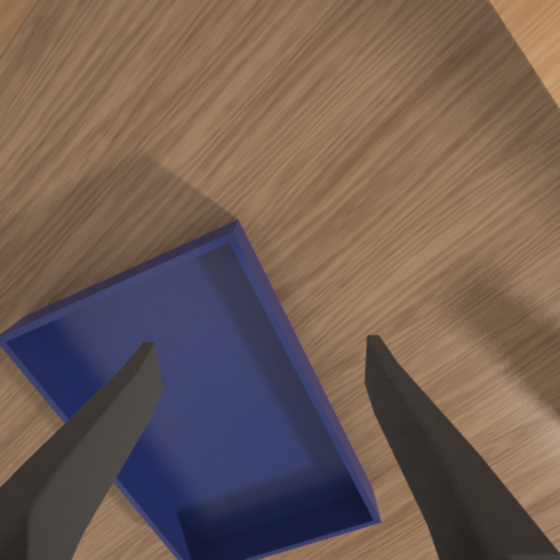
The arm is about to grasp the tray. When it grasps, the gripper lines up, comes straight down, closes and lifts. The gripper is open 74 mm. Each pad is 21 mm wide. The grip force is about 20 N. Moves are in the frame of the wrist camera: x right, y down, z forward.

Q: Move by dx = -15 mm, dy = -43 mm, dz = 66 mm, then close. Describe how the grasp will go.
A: A finger hits the tray on the way in.

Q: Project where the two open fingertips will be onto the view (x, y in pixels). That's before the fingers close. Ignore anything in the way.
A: (168, 257) and (309, 252)

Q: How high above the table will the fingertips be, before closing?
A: 10 mm

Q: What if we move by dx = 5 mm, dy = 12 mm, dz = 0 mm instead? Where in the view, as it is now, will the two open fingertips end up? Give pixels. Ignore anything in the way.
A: (172, 400) and (378, 394)

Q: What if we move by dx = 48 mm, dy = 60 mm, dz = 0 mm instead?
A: (293, 533) and (500, 528)

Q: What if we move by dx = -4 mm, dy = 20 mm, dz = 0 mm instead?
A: (149, 423) and (355, 417)
